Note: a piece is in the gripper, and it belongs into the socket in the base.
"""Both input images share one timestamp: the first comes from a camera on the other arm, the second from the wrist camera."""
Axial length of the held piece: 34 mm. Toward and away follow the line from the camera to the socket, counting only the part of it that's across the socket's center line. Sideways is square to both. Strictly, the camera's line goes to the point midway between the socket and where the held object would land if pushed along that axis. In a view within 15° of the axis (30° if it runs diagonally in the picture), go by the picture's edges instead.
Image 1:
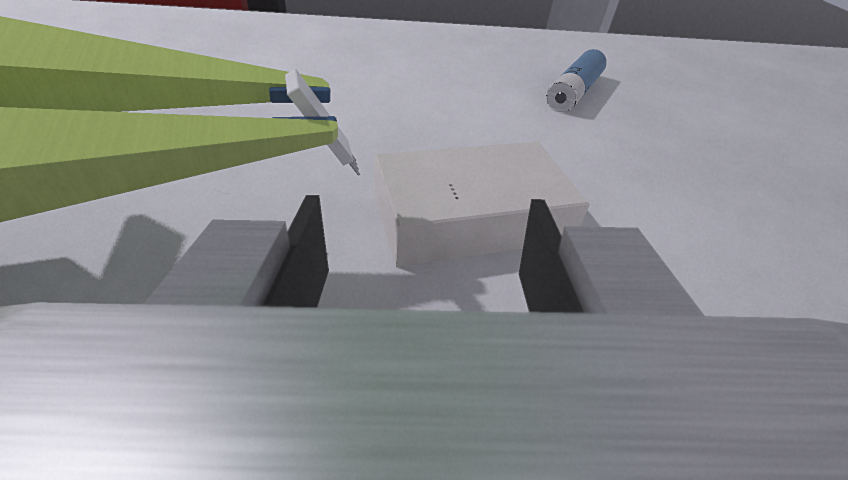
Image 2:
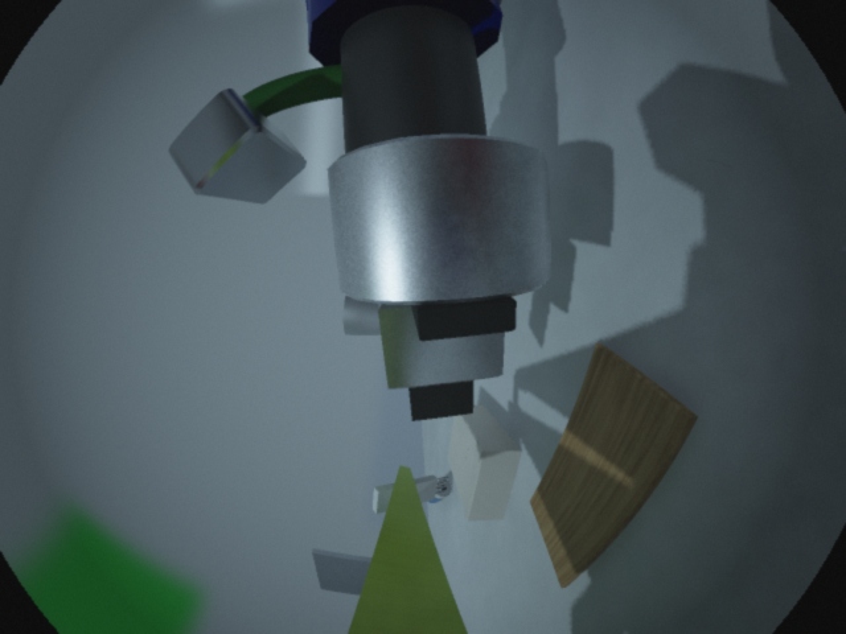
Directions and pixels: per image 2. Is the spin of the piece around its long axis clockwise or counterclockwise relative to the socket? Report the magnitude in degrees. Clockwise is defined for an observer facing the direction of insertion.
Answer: 0 deg
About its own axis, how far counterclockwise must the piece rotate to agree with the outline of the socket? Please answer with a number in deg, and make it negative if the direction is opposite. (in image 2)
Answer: 0
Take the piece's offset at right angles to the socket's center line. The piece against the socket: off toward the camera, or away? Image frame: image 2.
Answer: toward the camera
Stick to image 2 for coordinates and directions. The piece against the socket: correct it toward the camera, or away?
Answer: away
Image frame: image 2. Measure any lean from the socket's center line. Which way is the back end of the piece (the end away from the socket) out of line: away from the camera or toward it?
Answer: Toward it
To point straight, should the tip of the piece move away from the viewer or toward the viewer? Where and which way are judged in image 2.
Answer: toward
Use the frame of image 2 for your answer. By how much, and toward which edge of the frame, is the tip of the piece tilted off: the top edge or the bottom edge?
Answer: 14° toward the top edge
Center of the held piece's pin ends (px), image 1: (356, 167)
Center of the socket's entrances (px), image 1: (453, 191)
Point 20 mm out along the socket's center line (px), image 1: (461, 145)
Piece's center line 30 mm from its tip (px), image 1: (300, 92)
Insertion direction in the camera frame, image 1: [-0.08, 0.72, 0.69]
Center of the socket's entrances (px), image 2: (466, 455)
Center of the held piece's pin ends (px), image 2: (446, 483)
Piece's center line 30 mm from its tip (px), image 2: (384, 498)
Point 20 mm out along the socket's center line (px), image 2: (431, 453)
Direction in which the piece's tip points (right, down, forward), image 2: [0.84, 0.09, 0.53]
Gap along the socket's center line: 17.1 mm
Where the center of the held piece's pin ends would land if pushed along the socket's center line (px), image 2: (483, 484)
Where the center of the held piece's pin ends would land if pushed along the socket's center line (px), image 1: (357, 207)
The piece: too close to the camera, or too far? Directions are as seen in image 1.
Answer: Too close
